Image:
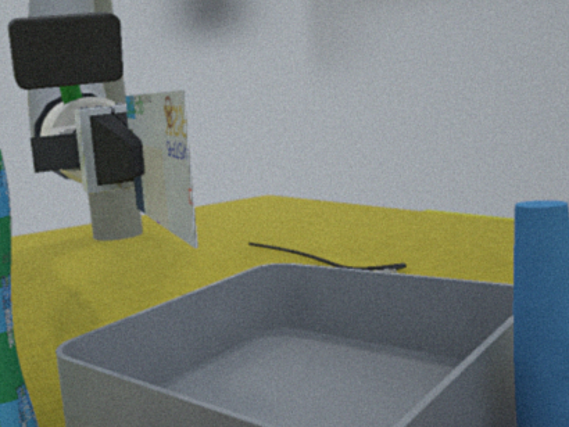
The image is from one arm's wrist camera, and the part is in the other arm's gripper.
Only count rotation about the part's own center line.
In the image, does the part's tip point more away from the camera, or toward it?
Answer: Toward
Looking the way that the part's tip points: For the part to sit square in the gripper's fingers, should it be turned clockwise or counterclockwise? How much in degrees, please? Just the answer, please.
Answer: 0°
